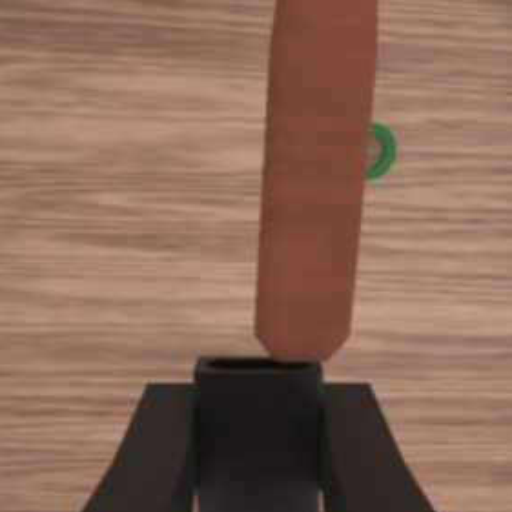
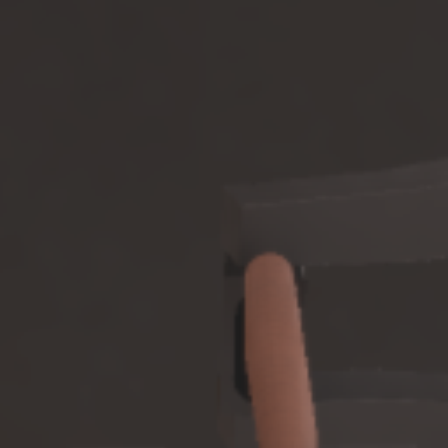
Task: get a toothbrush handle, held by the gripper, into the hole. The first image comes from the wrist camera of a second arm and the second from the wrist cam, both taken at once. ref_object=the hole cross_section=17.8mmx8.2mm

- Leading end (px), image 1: (300, 358)
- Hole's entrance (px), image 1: (258, 364)
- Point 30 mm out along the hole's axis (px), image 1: (258, 177)
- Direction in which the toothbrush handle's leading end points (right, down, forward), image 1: [-0.06, 0.94, 0.33]
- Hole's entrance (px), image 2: (262, 347)
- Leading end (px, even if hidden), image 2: (274, 304)
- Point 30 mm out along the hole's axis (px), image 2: (264, 420)
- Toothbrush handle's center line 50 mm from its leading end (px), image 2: (282, 406)
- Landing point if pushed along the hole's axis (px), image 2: (273, 301)
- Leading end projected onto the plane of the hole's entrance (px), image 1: (300, 366)

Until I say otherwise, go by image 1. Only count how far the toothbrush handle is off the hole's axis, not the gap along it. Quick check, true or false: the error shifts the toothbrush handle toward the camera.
True

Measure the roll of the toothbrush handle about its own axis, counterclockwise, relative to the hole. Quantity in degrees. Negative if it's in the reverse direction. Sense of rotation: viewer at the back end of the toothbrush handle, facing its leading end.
10.6

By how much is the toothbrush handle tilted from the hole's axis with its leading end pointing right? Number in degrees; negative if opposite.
-3.3

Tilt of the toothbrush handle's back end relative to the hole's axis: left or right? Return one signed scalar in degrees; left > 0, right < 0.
-3.3

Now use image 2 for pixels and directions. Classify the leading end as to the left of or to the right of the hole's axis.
Right
